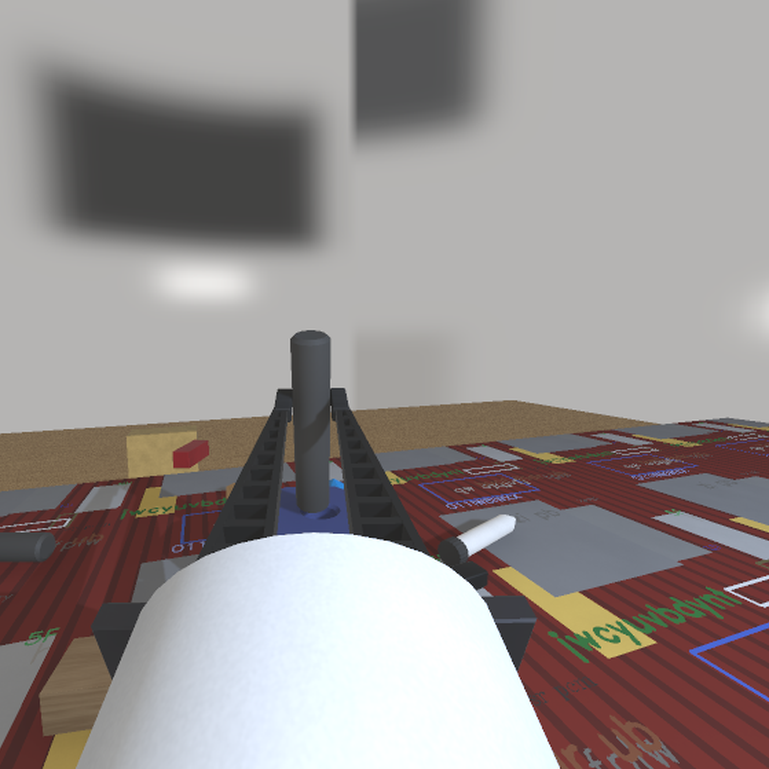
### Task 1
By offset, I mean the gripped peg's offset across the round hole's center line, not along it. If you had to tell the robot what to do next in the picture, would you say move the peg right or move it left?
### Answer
I'd say move it right.
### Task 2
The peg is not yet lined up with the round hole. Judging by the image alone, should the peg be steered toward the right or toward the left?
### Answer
Toward the right
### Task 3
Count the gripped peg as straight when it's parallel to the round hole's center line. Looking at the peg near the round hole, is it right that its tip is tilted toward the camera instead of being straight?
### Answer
No
